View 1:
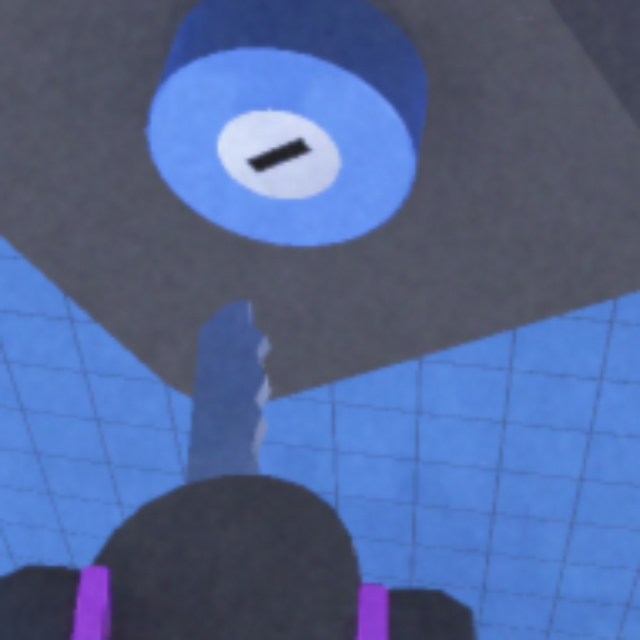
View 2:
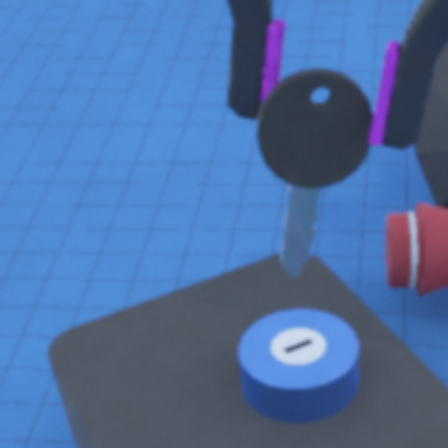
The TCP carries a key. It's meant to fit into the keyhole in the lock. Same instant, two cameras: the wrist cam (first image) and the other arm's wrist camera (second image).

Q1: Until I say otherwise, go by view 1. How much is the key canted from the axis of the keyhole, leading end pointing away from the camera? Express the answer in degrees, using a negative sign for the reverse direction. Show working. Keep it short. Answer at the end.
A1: If it were straight, the key would be seen about 52° from end-on
It's seen about 46° from end-on
Its back end leans 52 - 46 = 6° closer to the camera, so its leading end points farther from the camera
Final answer: +6
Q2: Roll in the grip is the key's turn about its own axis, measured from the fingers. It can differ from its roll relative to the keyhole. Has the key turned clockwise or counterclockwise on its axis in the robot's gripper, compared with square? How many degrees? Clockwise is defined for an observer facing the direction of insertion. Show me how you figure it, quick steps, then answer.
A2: Across its leading end, its midline runs from [229, 309] to [250, 306]
Square in the fingers, that would run from [228, 307] to [251, 308]
So it's rolled about 17° counterclockwise
Final answer: Counterclockwise, 17 degrees
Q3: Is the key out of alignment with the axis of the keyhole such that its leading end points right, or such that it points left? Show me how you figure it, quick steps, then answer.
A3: Leading end at [239, 307]
30 mm back along its center line: [222, 562]
If it were straight, that would be at [170, 573]
The difference has a component of 47.1 px right
At about 11.63 px/mm, that's 47.1 / 11.63 = 4.0 mm
Its back end leans asin(4.0 / 30) = 8° that way, so its leading end points left
Final answer: Left
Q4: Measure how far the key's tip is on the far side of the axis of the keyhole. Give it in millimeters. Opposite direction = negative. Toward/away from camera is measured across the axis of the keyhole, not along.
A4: 0.0
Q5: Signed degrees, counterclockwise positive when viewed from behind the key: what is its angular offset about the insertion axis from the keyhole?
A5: -22
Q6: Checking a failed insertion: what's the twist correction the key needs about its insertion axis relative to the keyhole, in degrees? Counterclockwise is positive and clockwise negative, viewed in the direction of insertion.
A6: 22°
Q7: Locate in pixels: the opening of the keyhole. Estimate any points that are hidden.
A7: [278, 155]
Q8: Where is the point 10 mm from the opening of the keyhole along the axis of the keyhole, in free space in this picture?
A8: [260, 223]
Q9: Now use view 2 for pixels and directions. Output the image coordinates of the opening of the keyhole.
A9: [298, 346]
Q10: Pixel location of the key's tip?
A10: [295, 274]
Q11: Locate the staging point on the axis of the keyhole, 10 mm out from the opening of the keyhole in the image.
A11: [296, 313]
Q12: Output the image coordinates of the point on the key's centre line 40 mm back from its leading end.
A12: [319, 99]
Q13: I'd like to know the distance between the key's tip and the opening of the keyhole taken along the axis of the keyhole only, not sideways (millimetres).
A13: 21.2 mm
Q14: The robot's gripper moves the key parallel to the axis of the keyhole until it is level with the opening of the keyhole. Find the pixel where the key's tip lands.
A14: [298, 346]
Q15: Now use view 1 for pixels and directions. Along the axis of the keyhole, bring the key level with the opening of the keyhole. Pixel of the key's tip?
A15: [279, 155]
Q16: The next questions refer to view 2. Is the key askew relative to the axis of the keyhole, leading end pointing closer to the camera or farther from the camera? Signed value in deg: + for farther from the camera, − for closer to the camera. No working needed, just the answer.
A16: -4
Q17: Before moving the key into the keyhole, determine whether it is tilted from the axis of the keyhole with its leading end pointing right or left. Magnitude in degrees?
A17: Left, 10 degrees
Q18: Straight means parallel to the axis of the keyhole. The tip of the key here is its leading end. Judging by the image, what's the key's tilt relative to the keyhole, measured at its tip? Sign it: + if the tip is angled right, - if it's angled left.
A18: -10°
